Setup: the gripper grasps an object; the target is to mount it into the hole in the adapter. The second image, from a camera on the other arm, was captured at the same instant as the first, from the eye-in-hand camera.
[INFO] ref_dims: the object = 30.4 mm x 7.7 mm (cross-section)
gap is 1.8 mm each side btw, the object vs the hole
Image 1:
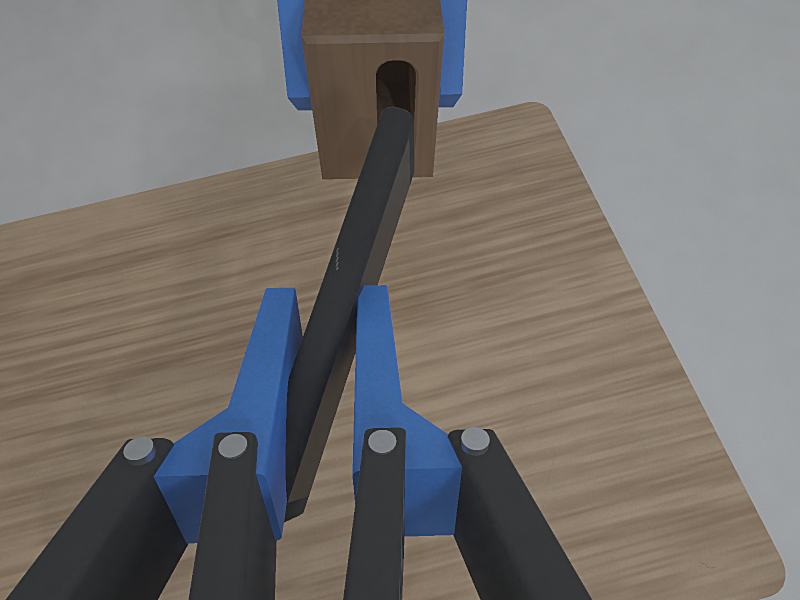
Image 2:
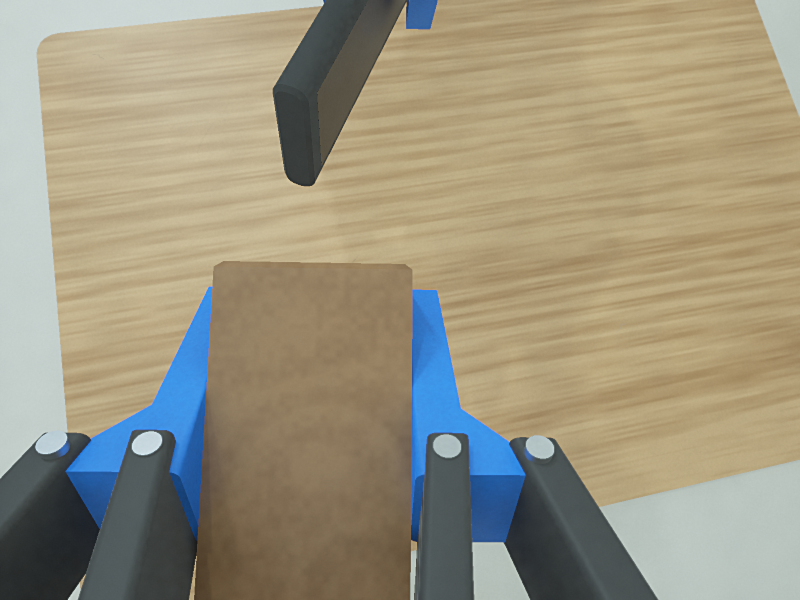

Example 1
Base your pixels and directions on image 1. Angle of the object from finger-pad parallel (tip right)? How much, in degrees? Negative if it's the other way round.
19
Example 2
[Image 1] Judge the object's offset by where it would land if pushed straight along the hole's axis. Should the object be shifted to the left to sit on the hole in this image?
Yes
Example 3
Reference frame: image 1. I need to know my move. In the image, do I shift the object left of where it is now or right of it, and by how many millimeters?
Left of it, 0.9 mm
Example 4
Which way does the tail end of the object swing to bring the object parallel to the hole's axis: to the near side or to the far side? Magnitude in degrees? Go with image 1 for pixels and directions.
near side, 17°
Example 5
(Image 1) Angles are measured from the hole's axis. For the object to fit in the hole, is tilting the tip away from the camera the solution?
Yes
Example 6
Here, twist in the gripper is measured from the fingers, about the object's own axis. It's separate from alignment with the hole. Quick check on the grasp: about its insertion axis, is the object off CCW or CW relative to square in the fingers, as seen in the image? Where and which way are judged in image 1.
CCW
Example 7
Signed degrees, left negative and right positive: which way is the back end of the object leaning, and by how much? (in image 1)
-19°
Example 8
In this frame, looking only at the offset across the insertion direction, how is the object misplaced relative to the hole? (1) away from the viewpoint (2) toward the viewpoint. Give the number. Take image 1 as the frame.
2
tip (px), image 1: [400, 141]
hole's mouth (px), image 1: [395, 113]
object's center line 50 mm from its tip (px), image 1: [338, 327]
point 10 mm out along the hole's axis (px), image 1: [396, 136]
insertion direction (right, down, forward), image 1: [-0.03, -0.85, 0.52]
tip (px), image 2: [293, 143]
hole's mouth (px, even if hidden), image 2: [299, 284]
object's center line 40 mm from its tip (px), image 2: [358, 25]
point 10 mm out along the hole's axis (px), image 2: [300, 242]
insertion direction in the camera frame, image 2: [-0.01, 0.99, -0.15]
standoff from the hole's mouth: 28.0 mm
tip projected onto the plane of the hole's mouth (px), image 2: [288, 271]
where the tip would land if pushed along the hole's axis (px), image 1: [396, 71]
